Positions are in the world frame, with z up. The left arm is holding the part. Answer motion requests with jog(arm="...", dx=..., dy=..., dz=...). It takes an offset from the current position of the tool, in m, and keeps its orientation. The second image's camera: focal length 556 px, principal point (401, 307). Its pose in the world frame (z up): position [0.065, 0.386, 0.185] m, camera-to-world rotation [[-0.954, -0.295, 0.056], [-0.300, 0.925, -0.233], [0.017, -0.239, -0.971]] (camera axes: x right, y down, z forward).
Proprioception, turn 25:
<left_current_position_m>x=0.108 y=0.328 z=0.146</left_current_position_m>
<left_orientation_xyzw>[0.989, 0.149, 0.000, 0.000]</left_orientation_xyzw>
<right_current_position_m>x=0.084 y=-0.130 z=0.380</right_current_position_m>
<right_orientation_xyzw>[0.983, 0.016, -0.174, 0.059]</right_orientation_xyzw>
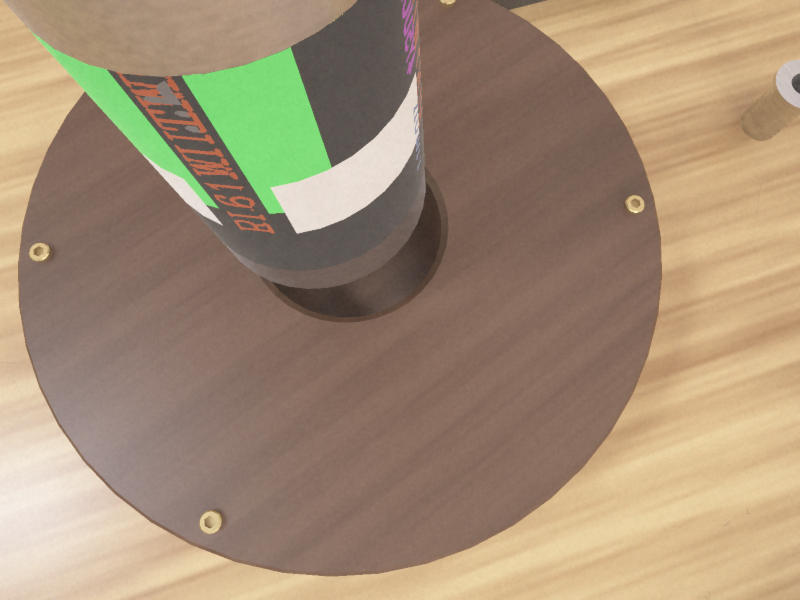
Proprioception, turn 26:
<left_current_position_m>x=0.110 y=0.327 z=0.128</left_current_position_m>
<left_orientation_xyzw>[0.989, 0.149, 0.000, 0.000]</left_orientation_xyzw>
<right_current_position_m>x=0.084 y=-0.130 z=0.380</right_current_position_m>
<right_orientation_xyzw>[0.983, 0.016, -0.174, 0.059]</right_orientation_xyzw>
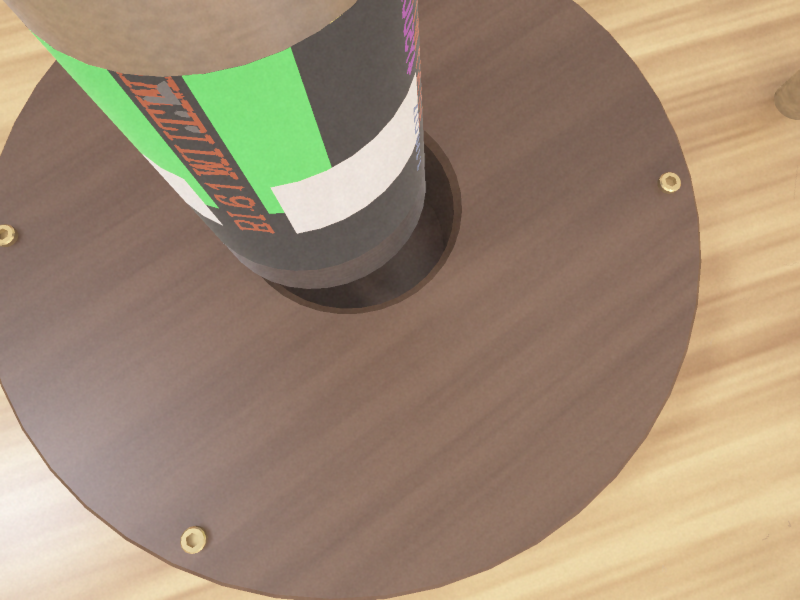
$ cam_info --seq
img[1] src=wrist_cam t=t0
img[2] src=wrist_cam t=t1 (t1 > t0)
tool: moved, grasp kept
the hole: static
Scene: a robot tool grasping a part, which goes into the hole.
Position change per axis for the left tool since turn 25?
x=0.002 y=-0.001 z=-0.018
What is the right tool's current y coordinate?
-0.130 m
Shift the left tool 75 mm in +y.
jog(arm="left", dx=0.000, dy=0.075, dz=0.000)
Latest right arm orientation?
[0.983, 0.016, -0.174, 0.059]
